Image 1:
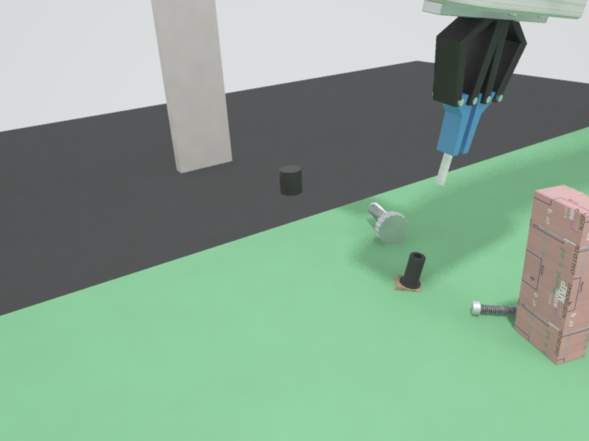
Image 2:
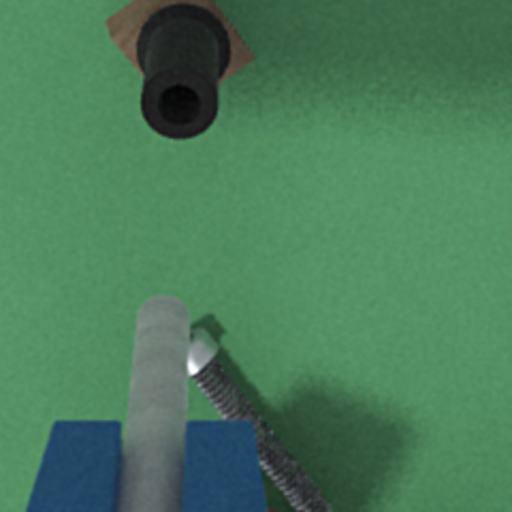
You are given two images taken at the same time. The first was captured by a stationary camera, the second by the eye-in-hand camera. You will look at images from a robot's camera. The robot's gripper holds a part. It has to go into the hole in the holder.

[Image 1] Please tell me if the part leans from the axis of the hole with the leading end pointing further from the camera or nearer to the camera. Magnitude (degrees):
0°
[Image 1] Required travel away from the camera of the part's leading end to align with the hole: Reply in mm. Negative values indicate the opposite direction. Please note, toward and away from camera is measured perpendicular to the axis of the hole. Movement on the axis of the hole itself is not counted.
0
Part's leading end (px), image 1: [439, 183]
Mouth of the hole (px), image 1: [418, 255]
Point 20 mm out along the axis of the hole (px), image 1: [425, 232]
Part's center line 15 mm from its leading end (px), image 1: [445, 163]
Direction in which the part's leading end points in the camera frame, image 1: [-0.15, 0.88, 0.45]
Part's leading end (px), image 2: [163, 317]
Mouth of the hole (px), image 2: [179, 105]
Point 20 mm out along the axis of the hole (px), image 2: [175, 162]
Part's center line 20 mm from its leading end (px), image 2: [155, 432]
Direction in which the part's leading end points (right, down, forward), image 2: [0.00, -0.43, 0.90]
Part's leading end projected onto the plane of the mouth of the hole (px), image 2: [179, 105]
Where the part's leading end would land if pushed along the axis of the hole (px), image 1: [418, 255]
